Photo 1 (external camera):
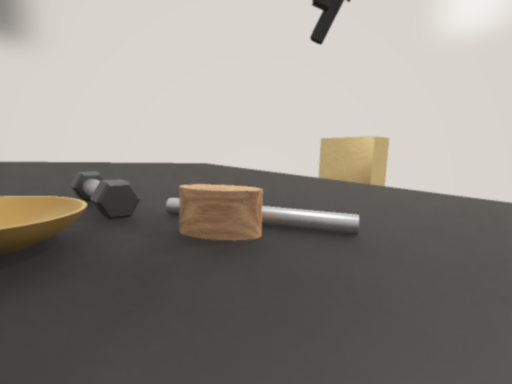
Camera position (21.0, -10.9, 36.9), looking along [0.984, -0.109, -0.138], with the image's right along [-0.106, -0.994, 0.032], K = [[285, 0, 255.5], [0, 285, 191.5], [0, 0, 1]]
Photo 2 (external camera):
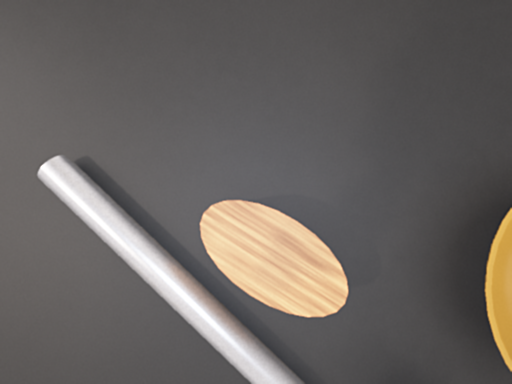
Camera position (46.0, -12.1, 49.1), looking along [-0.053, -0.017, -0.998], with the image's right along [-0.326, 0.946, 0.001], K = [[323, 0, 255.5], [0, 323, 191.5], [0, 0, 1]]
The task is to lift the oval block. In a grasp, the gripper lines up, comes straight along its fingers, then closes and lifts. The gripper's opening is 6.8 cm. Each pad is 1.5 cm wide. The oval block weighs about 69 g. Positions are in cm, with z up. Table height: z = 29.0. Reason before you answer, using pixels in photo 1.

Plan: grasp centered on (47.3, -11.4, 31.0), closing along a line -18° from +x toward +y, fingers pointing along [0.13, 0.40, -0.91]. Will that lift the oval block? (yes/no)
Open fingertips: (217, 222) and (238, 207)
Their height above the table: 2.0 cm
Way in: clear.
The fingers overlap it by 3.0 cm from their tips.
Width at the pads: 4.0 cm
Once gripped, the pads press on it head-on.
Weight: about 69 g
Center of mass: (220, 210)
The pads can hold that.
Answer: yes
